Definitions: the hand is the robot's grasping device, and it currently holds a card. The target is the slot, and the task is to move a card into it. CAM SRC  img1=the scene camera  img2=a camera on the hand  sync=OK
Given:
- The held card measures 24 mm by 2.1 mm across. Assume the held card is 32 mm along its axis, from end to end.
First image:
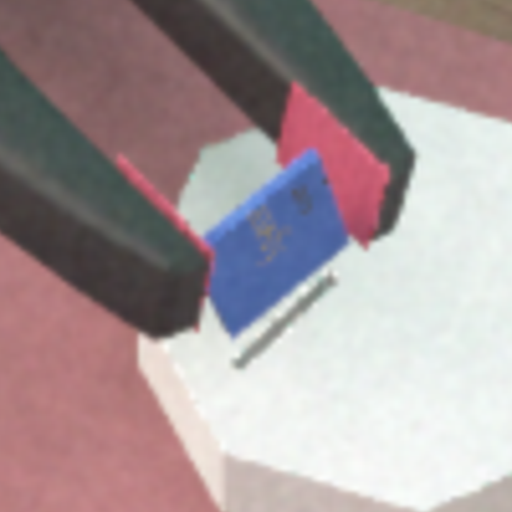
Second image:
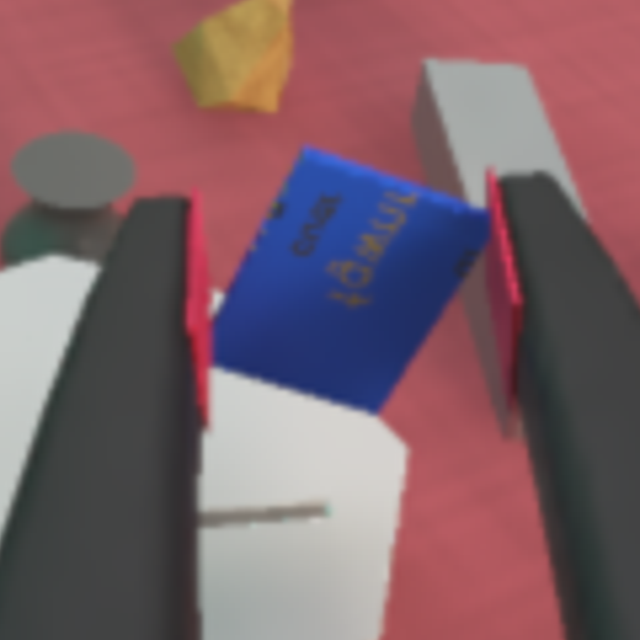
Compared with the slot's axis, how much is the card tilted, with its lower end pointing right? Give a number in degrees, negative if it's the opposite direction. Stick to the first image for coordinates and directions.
11
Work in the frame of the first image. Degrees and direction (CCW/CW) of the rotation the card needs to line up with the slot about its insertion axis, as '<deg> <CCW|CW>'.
11 CCW
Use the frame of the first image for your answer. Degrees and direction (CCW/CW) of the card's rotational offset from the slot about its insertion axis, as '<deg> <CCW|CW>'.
11 CW
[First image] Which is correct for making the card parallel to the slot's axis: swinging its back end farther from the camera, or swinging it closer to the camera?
Farther
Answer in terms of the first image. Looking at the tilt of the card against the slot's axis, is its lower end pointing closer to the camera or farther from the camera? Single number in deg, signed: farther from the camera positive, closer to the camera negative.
13
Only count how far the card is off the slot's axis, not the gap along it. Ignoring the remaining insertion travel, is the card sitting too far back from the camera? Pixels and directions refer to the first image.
No.
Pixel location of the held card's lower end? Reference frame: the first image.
(288, 288)
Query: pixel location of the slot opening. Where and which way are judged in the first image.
(285, 319)
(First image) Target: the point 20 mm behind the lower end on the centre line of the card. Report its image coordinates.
(266, 236)
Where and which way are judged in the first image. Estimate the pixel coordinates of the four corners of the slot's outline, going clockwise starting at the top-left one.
(230, 361), (328, 270), (339, 278), (241, 370)
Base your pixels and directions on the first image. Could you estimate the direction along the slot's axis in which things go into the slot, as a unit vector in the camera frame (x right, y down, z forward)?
[-0.02, 0.57, 0.82]
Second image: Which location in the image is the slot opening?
(236, 515)
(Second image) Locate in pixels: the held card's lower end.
(286, 385)
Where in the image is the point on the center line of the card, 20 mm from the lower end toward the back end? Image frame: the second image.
(356, 264)
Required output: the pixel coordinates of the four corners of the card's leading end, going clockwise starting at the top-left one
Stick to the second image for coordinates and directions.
(193, 351), (375, 406), (376, 418), (193, 363)
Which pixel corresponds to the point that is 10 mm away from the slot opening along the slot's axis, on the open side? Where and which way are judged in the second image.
(244, 462)
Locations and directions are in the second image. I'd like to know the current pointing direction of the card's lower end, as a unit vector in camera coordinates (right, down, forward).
[-0.48, 0.76, 0.44]
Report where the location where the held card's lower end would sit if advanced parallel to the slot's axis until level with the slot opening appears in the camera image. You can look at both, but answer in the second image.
(268, 487)
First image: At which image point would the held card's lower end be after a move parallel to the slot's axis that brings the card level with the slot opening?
(284, 353)
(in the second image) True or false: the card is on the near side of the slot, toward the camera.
False
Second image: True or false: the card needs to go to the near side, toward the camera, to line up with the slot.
True
